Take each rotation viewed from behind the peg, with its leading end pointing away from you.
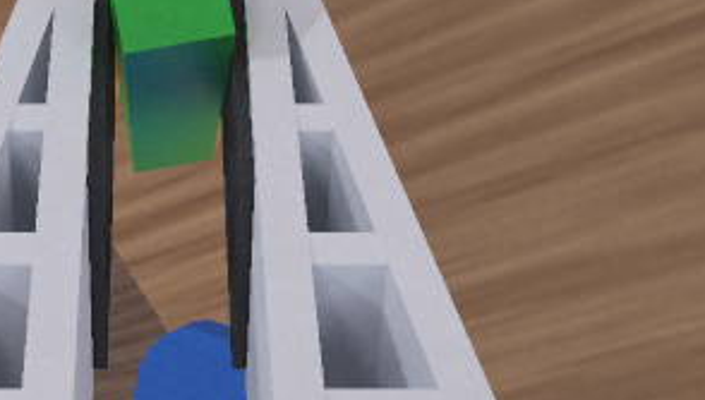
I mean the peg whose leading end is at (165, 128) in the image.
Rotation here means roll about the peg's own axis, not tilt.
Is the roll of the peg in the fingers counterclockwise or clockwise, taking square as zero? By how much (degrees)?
10 degrees counterclockwise

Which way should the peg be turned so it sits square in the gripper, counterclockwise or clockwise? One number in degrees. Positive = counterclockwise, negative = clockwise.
-10
